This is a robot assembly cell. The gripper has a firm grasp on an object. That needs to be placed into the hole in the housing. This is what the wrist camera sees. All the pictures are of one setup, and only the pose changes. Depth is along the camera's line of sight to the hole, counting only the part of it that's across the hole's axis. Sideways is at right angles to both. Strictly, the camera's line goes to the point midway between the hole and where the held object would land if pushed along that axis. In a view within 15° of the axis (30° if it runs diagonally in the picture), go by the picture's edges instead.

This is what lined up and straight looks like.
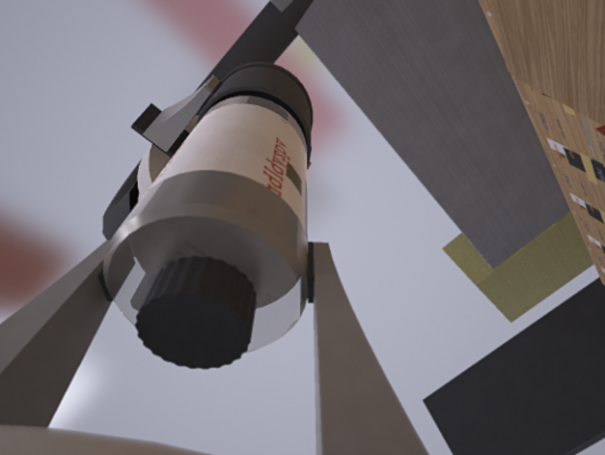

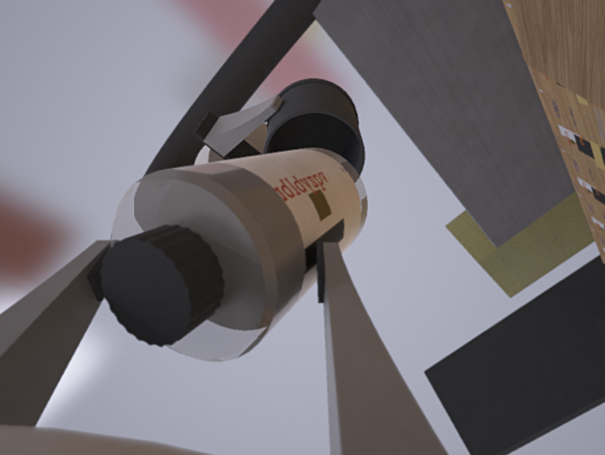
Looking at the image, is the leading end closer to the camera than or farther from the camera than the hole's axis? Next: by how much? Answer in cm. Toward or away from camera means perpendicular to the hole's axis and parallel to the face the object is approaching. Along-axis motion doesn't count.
farther, 0.4 cm
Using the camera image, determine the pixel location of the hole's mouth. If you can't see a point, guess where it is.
(314, 160)

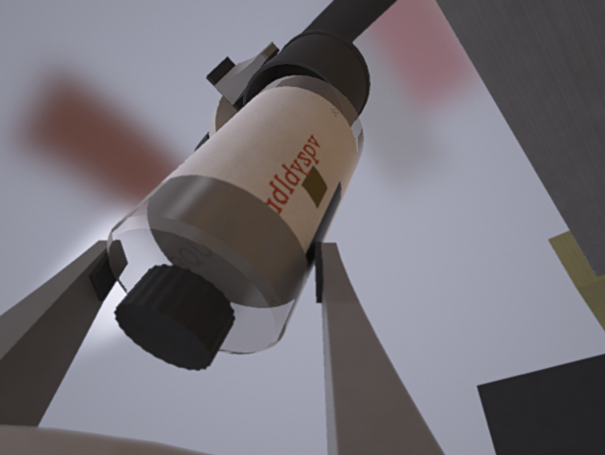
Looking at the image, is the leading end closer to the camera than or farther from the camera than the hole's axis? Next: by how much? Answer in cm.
closer, 1.3 cm
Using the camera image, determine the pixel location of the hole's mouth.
(293, 118)

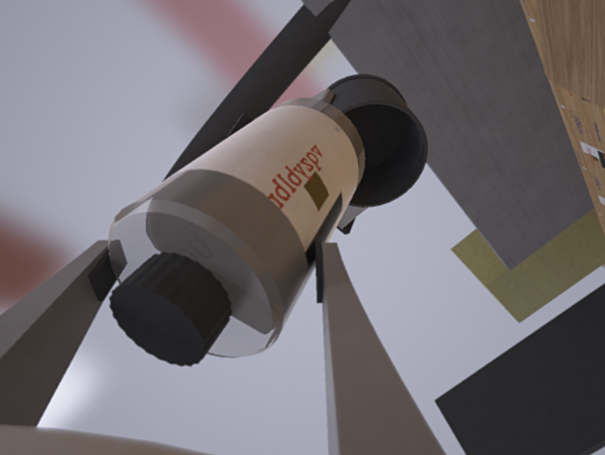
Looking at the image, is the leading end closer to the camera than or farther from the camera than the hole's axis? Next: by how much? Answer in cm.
closer, 1.4 cm
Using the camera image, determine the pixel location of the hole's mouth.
(370, 158)

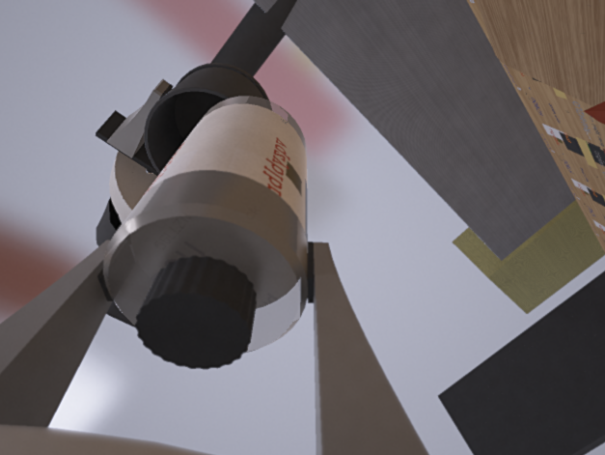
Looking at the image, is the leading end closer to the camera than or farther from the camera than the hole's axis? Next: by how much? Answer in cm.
closer, 1.1 cm
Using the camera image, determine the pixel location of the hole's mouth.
(203, 148)

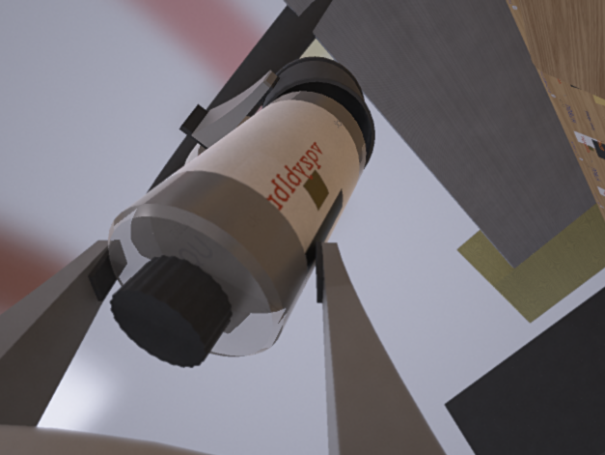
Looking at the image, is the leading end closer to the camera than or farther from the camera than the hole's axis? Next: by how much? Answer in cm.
farther, 0.1 cm
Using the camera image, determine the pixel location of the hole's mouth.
(315, 141)

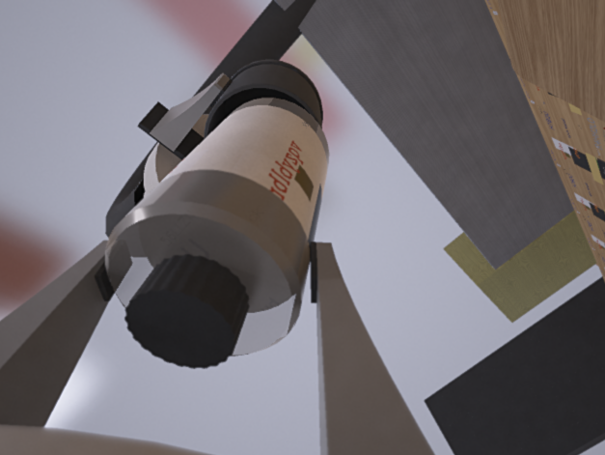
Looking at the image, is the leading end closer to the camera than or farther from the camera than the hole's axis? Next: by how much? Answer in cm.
farther, 0.1 cm
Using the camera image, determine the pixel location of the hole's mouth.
(263, 146)

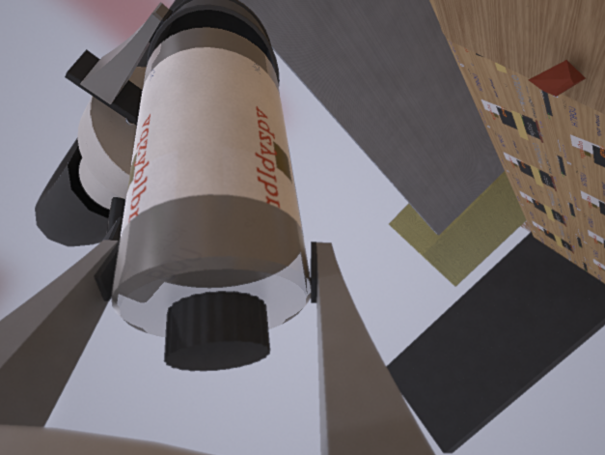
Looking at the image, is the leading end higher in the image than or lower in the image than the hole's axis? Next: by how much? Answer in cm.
0.0 cm
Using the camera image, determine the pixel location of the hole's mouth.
(215, 80)
